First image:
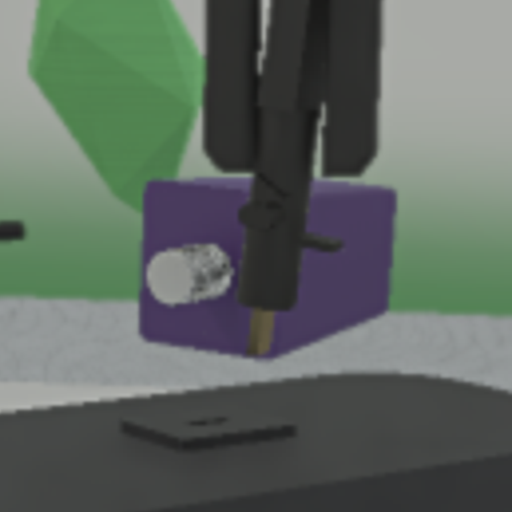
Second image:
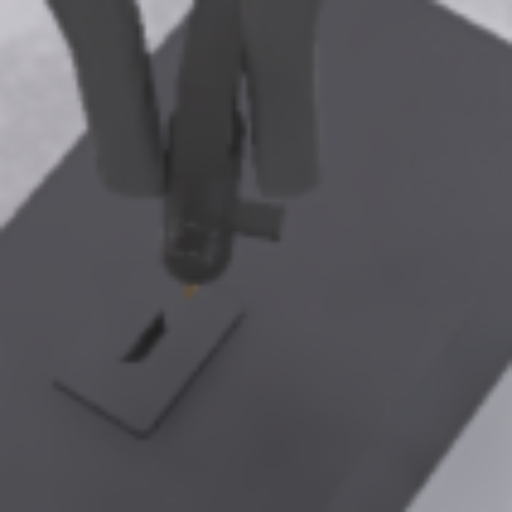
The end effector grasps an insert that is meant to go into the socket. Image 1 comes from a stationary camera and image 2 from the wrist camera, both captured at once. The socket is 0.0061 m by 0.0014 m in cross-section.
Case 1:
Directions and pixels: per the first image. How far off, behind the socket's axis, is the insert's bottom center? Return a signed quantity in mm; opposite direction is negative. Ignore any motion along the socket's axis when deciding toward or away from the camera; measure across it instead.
1
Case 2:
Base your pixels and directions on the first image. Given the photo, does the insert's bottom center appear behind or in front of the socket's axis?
Behind
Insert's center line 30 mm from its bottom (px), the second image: (209,92)
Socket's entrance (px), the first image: (209,421)
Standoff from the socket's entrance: 7 mm
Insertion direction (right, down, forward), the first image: [-0.05, 0.95, 0.32]
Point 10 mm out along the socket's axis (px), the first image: (214,323)
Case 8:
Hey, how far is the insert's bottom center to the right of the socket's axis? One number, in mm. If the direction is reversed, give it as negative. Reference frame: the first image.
5
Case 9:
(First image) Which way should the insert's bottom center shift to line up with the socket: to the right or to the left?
Left
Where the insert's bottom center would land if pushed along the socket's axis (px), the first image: (255,421)
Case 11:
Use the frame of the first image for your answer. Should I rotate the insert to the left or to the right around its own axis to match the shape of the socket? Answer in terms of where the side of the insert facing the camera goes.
Left
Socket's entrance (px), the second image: (147,340)
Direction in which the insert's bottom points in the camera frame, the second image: [-0.13, 0.37, 0.92]
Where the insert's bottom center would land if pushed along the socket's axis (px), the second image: (197,318)
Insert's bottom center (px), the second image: (193,277)
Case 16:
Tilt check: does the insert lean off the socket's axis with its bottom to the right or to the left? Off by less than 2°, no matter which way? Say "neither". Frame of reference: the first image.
Left
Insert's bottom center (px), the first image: (259,352)
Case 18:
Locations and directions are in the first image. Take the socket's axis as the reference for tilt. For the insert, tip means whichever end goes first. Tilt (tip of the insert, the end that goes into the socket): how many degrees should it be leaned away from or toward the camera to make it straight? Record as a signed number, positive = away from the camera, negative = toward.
-5°
